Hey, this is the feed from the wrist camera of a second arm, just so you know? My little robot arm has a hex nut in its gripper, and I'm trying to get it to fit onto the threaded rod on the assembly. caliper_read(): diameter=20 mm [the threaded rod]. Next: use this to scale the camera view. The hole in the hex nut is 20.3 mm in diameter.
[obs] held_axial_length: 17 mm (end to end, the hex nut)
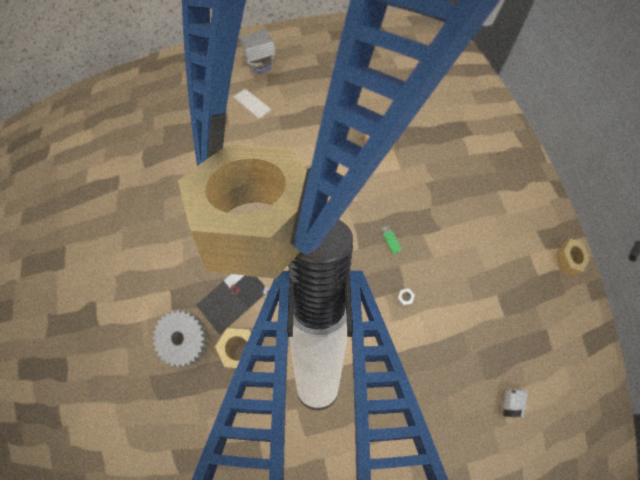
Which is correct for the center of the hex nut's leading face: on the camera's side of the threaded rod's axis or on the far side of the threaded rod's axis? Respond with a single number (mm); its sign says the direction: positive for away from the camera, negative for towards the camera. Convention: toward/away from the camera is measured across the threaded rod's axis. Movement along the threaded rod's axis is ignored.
3.5

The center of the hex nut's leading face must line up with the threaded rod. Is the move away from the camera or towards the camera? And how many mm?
Towards, 3.5 mm

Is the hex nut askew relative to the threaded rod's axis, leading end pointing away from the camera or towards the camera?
Away

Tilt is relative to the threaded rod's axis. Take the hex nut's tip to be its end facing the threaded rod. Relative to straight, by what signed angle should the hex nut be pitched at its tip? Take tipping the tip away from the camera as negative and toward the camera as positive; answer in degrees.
+6°

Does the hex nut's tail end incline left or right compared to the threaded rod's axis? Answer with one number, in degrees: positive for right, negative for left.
1

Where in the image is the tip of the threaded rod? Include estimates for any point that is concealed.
x=319, y=236

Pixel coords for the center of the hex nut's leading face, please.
x=252, y=228

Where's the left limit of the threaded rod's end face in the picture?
x=287, y=238

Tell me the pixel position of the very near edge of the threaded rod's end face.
x=324, y=260

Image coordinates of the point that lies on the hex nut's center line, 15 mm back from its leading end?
x=246, y=189

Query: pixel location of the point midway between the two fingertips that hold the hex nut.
x=251, y=208

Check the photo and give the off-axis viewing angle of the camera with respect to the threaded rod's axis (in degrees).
45 deg

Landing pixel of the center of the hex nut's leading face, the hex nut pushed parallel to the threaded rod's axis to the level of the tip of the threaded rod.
x=253, y=233
